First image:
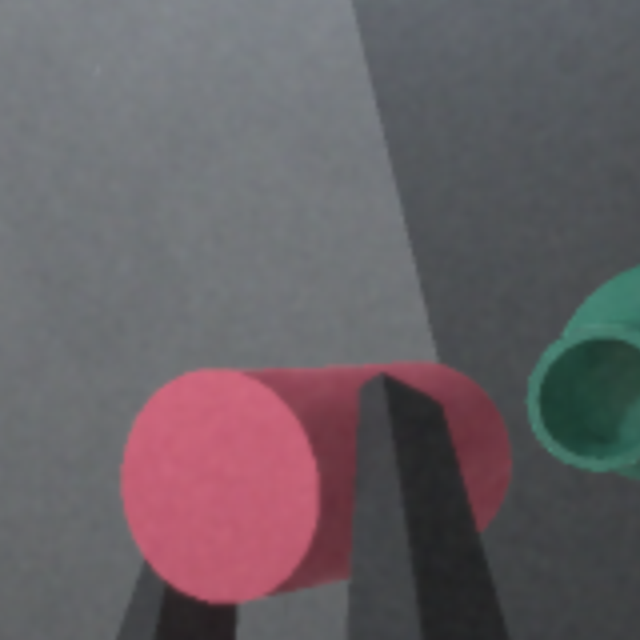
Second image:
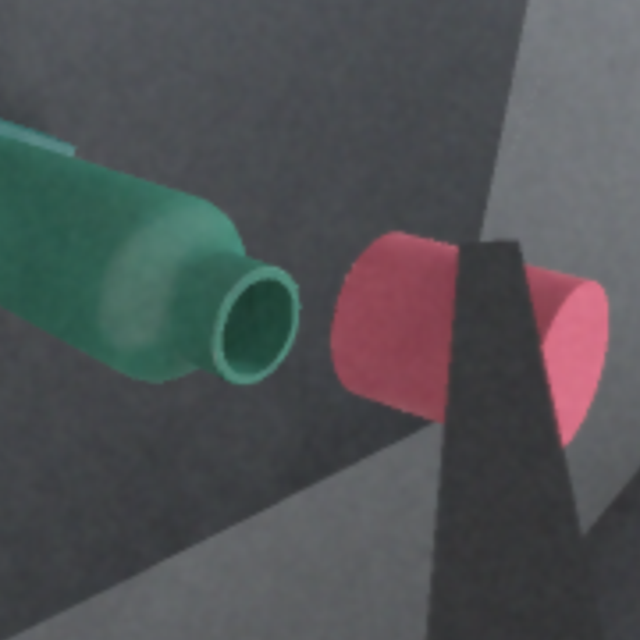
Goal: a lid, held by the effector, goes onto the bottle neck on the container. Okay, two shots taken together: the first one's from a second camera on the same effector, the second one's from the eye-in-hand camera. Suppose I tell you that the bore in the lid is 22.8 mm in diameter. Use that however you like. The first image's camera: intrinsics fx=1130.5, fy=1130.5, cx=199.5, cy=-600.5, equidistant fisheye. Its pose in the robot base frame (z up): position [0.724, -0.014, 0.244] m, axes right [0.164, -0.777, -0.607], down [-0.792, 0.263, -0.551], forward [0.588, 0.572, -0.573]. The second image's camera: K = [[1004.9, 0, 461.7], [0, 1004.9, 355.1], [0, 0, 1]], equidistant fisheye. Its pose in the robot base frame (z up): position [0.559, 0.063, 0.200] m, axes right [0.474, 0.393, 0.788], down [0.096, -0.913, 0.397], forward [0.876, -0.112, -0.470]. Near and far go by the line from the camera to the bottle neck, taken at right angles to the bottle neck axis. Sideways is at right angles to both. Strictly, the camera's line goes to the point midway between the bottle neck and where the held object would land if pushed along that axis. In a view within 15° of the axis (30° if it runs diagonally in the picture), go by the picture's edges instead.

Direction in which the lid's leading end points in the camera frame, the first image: [0.71, 0.54, 0.46]
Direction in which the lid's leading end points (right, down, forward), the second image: [-0.86, -0.26, 0.44]
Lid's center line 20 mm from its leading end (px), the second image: (496, 348)
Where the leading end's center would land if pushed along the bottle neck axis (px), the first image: (526, 424)
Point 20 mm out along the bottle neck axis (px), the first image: (526, 425)
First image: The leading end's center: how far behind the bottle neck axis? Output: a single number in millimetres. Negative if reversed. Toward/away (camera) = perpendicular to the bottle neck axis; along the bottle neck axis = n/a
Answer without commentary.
11.1
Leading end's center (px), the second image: (381, 314)
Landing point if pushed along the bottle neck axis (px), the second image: (257, 267)
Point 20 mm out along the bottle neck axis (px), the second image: (347, 364)
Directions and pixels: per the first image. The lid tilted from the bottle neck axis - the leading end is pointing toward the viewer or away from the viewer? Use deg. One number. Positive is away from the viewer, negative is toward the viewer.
-1.7
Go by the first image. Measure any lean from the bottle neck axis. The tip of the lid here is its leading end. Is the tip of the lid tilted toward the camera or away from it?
toward
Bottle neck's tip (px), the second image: (259, 327)
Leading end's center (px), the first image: (414, 459)
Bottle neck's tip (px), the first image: (600, 398)
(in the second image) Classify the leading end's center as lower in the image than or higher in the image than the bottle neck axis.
Higher
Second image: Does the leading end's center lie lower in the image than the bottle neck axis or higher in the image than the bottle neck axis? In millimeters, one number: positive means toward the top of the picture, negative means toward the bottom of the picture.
9.2
